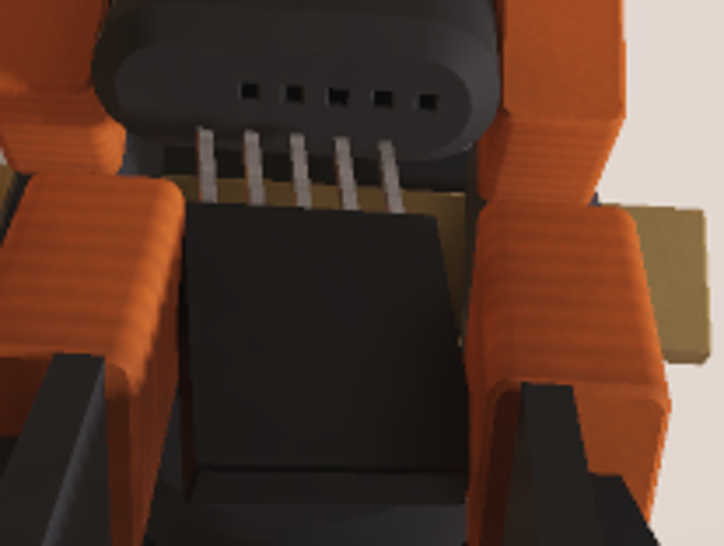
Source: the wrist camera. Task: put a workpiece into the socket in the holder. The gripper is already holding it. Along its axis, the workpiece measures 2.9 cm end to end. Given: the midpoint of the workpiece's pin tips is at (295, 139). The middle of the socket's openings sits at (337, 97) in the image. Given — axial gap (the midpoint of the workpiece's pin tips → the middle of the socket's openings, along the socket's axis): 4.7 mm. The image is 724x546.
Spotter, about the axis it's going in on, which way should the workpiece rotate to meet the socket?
Counterclockwise
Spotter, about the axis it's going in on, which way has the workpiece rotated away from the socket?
Clockwise
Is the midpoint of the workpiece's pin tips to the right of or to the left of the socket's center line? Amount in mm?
2.8 mm left
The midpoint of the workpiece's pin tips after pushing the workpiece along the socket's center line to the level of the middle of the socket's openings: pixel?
(299, 107)
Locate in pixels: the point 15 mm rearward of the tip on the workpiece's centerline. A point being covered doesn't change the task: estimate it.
(314, 303)
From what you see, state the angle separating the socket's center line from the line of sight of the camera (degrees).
31
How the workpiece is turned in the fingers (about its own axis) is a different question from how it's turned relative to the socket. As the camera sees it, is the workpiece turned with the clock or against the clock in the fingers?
with
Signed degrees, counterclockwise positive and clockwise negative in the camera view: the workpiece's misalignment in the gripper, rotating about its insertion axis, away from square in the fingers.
-12°
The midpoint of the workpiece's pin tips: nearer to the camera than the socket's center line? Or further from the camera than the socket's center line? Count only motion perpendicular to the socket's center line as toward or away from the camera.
Further
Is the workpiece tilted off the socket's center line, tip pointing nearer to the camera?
Yes
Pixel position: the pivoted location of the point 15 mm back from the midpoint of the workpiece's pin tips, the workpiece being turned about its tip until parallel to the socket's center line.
(277, 258)
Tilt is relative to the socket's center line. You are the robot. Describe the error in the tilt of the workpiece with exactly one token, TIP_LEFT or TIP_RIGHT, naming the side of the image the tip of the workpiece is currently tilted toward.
TIP_LEFT
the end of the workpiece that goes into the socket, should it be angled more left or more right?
right
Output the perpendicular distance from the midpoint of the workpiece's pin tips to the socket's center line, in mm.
3.1
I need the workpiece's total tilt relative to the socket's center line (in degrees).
19
